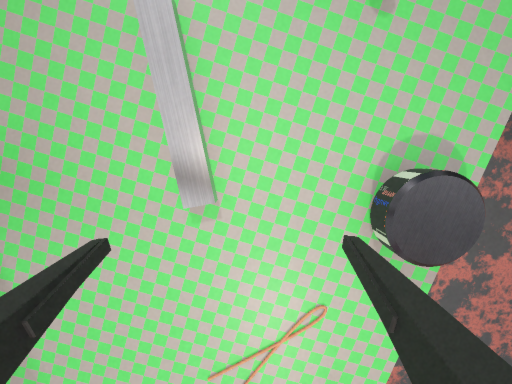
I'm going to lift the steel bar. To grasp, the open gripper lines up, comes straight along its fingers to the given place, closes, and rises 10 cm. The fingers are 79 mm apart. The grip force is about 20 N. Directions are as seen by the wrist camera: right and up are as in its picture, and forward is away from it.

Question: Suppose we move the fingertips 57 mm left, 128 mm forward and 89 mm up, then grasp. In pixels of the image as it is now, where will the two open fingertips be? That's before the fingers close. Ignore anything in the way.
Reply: (134, 110) and (224, 109)

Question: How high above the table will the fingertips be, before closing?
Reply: 8 mm

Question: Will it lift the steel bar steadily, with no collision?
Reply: Yes.

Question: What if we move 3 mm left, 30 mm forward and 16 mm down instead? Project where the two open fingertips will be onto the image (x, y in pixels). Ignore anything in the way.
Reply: (143, 264) and (312, 262)
